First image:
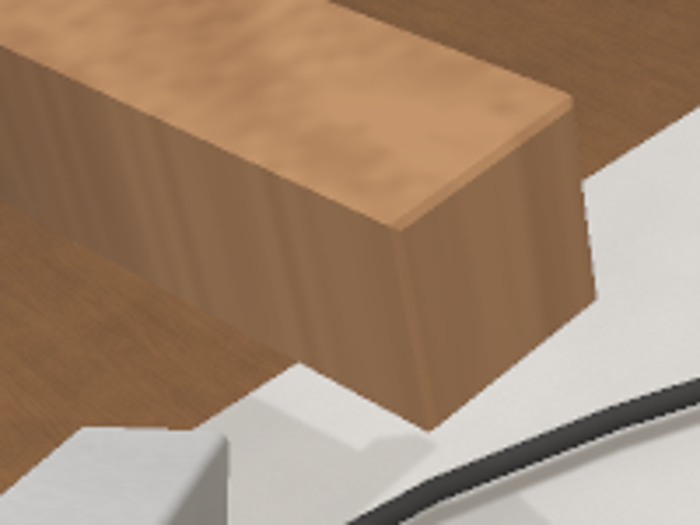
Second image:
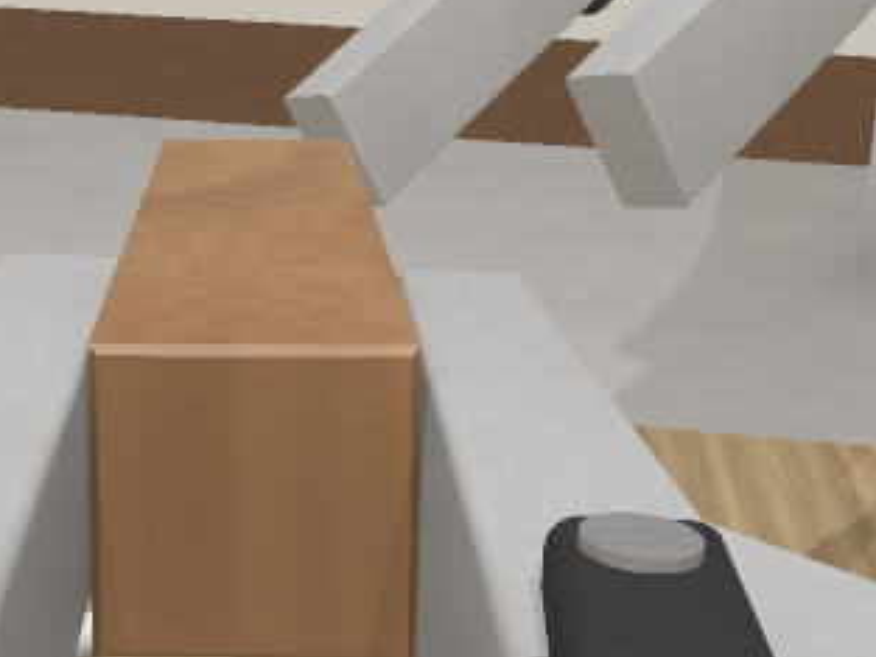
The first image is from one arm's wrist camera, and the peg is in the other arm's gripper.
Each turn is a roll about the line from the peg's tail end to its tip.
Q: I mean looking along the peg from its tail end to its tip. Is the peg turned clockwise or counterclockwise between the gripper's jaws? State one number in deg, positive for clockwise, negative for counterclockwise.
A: -2

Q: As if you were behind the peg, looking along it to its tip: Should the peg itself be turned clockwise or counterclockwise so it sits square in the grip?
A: Clockwise
